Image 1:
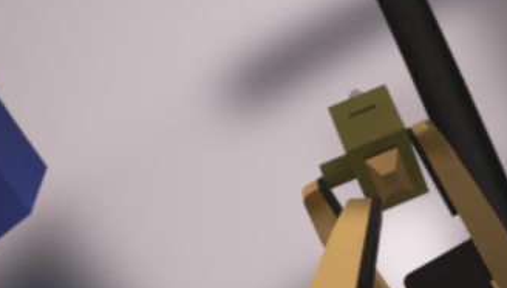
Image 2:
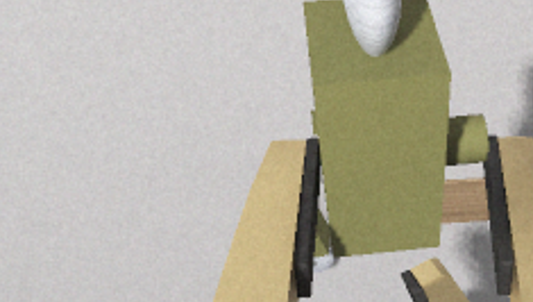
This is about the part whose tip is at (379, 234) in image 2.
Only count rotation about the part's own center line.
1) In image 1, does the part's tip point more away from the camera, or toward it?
toward
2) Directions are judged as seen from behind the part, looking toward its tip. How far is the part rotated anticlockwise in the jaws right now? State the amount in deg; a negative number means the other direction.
+8
